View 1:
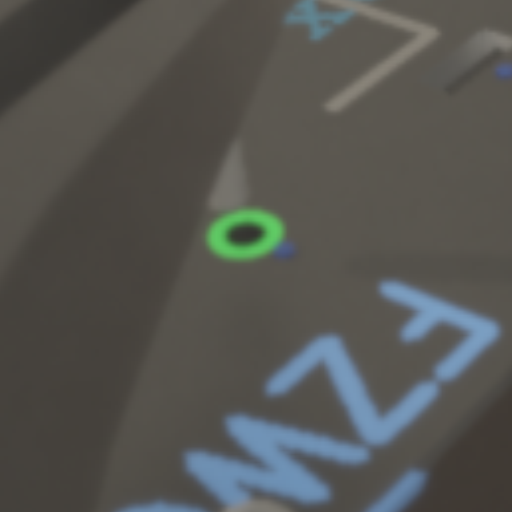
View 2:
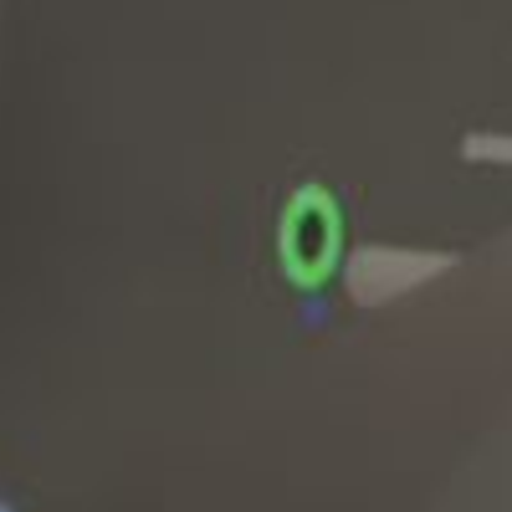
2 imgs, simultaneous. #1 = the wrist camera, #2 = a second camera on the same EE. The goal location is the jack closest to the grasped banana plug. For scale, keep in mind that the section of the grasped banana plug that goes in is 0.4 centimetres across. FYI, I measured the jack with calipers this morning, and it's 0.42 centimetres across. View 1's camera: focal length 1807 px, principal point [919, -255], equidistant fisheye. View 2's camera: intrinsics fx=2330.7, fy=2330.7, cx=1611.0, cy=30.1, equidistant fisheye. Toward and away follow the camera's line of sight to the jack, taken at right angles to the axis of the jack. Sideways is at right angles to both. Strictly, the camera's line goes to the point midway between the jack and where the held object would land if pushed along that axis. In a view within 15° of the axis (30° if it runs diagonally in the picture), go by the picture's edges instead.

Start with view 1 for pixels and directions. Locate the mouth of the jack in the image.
[245, 234]

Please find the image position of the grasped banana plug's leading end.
[228, 203]

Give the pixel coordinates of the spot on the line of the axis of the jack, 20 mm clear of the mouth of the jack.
[213, 52]

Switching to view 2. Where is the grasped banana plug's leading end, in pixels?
[356, 275]

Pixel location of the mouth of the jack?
[310, 236]

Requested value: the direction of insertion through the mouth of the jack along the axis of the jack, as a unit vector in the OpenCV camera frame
[-1.00, -0.05, 0.07]

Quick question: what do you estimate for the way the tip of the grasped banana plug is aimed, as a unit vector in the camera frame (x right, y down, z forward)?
[-1.00, -0.05, 0.07]

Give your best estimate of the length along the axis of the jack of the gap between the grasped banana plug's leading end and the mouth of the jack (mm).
6.5

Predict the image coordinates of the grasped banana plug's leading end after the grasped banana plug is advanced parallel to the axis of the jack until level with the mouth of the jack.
[283, 266]

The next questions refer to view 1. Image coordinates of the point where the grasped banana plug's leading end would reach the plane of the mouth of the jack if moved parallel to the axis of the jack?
[239, 259]

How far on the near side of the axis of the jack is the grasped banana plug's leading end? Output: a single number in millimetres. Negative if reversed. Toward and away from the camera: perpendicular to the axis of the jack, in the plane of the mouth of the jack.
3.7

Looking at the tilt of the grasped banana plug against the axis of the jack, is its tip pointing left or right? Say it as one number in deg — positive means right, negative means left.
0.0

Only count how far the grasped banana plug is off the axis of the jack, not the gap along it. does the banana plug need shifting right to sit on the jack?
yes

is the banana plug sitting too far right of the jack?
no

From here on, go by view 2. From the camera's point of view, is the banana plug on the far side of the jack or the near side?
The near side
